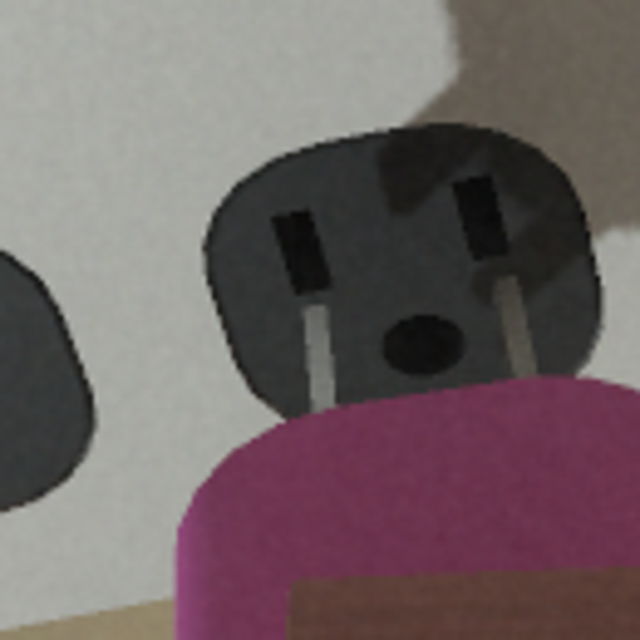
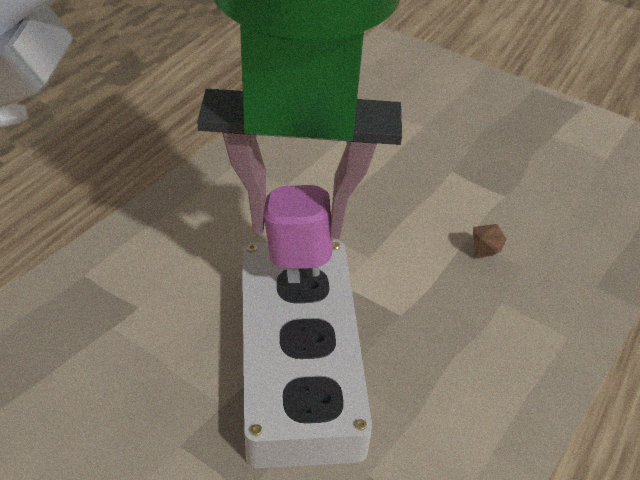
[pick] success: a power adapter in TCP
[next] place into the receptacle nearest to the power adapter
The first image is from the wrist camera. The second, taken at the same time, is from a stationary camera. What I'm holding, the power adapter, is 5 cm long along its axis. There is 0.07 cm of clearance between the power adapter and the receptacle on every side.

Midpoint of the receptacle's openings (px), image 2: [302, 284]
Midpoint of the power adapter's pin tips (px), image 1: [419, 387]

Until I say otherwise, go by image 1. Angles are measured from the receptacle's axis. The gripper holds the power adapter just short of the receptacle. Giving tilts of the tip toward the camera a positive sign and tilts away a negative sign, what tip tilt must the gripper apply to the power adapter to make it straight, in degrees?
+7°

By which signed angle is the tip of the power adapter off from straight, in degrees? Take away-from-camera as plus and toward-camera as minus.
+7°
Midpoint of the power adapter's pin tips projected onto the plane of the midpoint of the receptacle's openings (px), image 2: [304, 284]

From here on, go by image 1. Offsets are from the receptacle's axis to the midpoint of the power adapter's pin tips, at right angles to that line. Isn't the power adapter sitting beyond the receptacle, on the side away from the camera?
Yes

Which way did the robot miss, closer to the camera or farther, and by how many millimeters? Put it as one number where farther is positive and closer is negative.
+0.7 mm
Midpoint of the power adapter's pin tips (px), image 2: [304, 274]

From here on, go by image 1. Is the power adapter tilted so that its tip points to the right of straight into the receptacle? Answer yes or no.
no
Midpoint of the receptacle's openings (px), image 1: [406, 287]

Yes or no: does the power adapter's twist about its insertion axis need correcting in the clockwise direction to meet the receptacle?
No
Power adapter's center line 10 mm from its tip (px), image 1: [436, 499]
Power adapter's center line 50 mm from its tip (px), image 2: [296, 201]
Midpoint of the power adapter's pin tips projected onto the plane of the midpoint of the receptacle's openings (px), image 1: [415, 295]
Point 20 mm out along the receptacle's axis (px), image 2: [303, 259]

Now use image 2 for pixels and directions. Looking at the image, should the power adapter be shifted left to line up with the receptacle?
Yes

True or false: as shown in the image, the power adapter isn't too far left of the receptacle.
True
